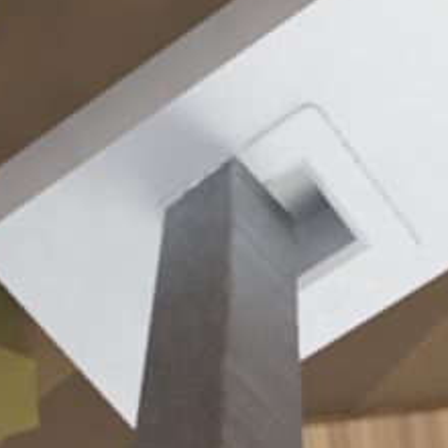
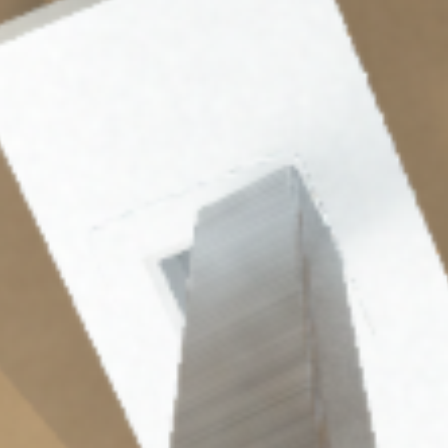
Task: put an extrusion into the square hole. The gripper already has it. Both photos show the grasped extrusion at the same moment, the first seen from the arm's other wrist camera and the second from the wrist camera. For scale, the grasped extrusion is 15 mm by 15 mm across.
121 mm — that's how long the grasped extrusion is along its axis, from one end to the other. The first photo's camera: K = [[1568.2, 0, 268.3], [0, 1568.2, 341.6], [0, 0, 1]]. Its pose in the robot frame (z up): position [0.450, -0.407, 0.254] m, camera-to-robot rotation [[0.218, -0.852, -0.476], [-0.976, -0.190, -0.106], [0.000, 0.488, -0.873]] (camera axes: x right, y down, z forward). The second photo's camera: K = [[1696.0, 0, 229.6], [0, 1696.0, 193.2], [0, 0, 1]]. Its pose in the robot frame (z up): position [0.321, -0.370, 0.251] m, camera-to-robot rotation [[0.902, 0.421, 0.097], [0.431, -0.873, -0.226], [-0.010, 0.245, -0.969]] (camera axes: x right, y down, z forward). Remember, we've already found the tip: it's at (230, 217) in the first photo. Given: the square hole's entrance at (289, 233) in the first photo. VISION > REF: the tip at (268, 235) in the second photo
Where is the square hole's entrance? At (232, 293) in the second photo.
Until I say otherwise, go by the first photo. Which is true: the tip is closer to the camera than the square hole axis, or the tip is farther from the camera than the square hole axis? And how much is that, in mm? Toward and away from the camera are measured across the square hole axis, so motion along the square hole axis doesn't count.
closer, 3 mm

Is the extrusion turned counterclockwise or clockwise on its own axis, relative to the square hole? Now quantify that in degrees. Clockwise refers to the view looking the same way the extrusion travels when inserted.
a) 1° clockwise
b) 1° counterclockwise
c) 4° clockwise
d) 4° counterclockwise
d

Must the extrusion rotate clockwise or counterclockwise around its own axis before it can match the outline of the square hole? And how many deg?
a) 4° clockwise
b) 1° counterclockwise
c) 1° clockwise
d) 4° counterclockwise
a

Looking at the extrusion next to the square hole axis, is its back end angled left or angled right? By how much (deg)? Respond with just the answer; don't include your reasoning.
0°

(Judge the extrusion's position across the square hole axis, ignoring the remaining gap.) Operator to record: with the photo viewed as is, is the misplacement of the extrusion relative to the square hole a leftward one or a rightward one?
Leftward

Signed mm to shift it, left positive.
-9 mm
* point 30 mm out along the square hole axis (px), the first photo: (291, 325)
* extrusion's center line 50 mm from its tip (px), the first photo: (221, 382)
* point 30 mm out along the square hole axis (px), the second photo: (230, 370)
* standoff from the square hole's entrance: 0 mm
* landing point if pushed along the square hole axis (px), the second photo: (268, 234)
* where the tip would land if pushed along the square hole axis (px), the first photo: (230, 217)

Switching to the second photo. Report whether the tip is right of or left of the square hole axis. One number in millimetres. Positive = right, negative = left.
5

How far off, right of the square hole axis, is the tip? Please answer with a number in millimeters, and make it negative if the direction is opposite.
5
